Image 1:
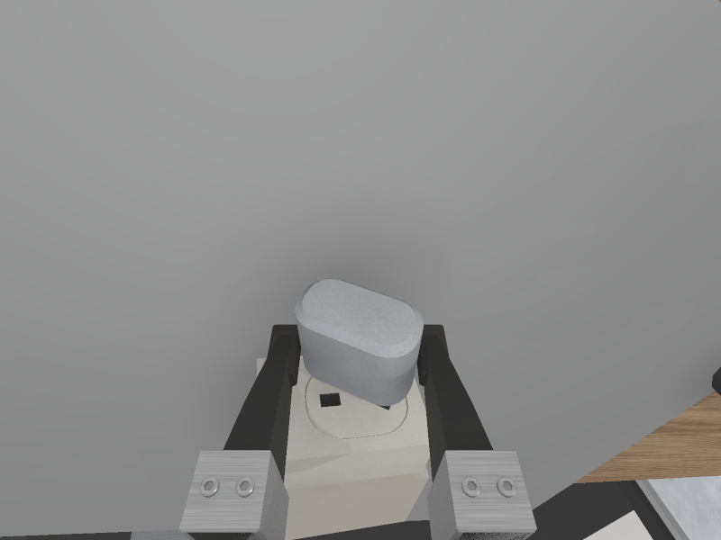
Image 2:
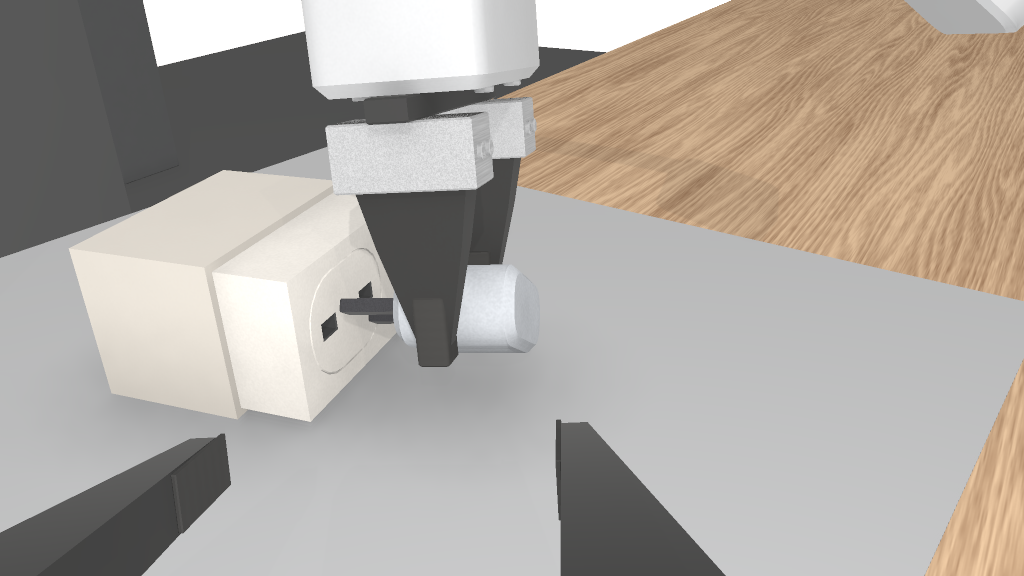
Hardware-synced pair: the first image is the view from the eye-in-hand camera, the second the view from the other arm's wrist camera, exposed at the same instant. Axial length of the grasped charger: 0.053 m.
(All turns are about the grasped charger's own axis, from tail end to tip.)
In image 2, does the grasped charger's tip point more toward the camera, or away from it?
Away

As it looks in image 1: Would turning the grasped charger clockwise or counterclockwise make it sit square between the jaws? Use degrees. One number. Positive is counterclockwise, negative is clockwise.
25
